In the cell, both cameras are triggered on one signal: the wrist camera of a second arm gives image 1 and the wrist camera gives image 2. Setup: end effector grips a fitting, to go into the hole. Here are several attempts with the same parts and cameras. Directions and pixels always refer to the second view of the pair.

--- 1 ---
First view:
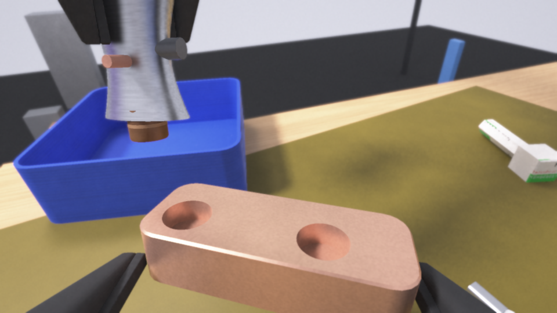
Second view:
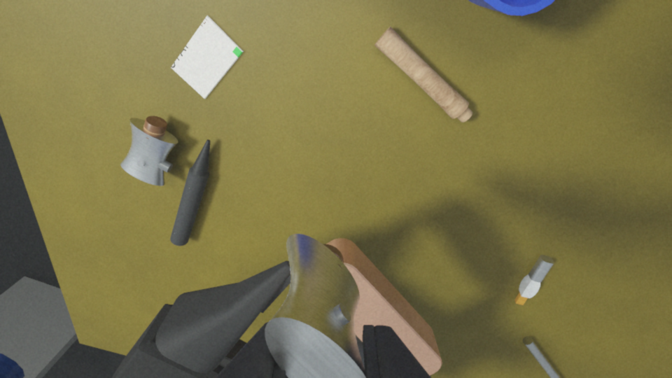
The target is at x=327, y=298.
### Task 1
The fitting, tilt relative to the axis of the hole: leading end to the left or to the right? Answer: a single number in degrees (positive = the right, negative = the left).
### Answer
-1

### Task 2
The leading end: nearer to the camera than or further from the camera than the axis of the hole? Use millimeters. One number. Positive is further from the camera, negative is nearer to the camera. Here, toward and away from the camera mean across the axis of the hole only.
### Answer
-27

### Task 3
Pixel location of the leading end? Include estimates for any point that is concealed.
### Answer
x=324, y=260

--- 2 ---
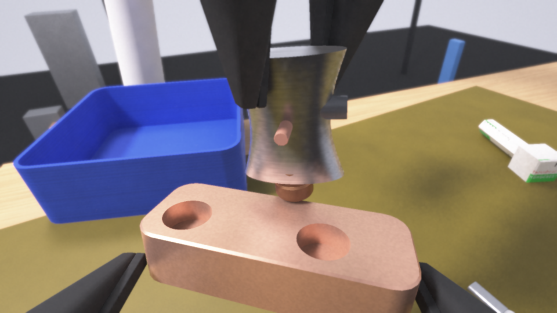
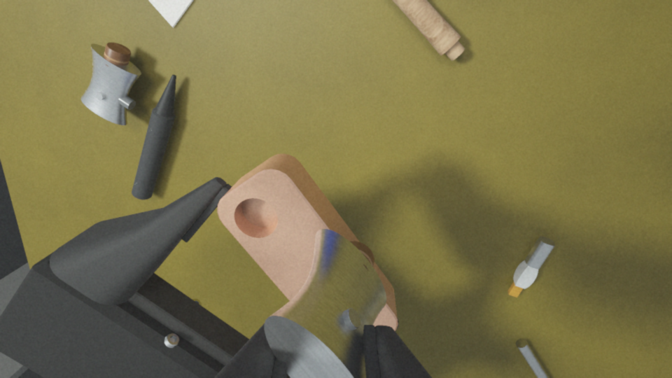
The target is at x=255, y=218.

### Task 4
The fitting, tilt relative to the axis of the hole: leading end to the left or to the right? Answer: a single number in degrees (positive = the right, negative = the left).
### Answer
8

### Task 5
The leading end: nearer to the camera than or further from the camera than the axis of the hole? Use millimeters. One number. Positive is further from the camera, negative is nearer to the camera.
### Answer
2

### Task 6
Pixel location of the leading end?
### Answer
x=355, y=257

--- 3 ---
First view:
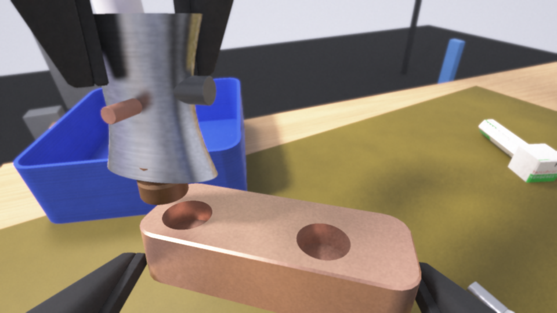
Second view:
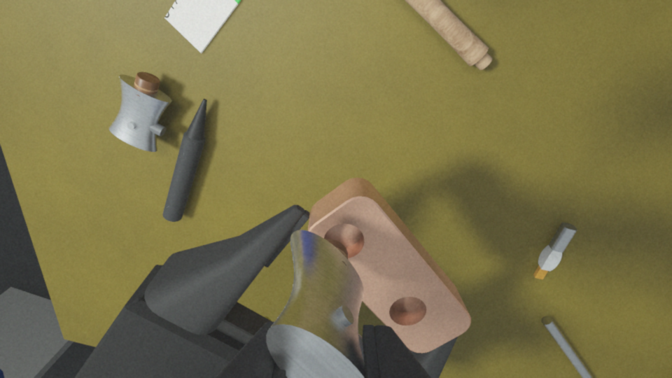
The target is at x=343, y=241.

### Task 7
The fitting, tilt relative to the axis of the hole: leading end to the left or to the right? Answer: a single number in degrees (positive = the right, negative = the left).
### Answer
1

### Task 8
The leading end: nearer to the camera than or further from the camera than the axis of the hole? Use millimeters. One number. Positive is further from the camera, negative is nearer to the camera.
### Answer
-1

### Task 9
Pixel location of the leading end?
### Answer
x=328, y=254

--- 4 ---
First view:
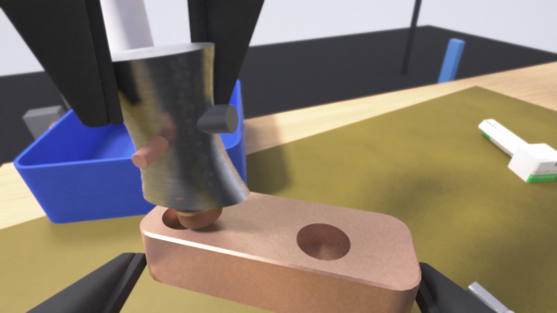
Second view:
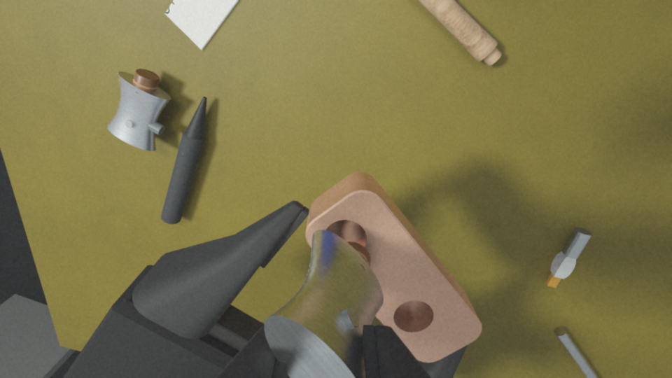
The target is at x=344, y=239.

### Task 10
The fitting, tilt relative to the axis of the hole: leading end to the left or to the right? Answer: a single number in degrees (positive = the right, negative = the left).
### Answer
11

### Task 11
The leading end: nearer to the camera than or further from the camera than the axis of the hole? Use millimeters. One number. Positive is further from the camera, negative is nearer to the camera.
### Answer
5

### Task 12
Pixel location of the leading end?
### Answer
x=351, y=257

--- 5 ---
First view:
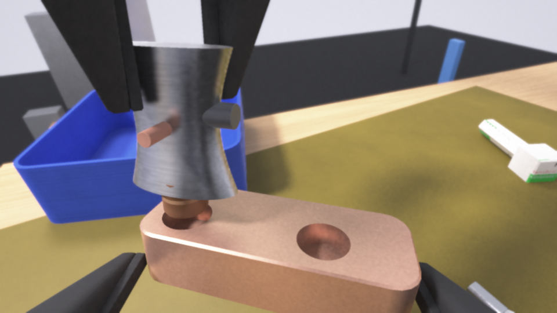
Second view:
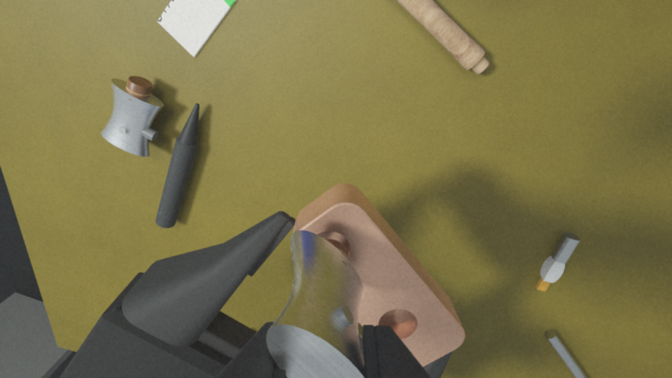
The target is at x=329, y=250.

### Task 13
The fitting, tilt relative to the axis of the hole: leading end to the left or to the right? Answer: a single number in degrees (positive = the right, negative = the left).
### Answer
0

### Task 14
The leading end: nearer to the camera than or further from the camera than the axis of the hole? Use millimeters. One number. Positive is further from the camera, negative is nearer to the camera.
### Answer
0

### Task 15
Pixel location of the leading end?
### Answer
x=328, y=254

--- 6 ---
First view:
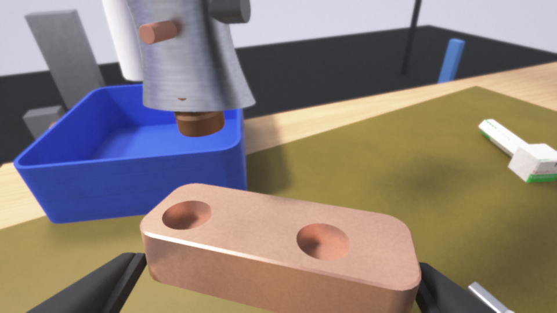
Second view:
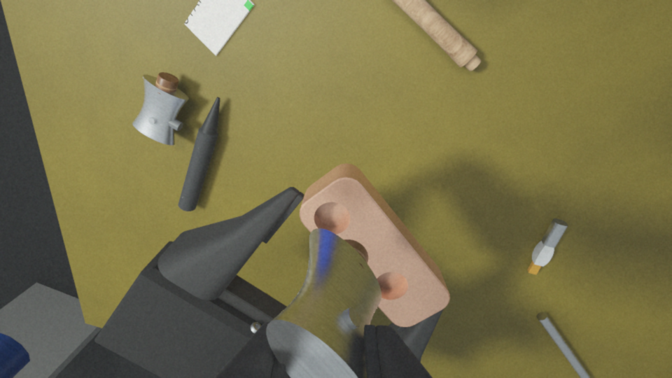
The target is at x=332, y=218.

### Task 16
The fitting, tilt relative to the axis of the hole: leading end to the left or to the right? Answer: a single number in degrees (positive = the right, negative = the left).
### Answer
7

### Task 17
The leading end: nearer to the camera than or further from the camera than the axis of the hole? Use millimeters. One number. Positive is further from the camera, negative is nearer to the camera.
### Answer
0

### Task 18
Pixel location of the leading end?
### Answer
x=349, y=255
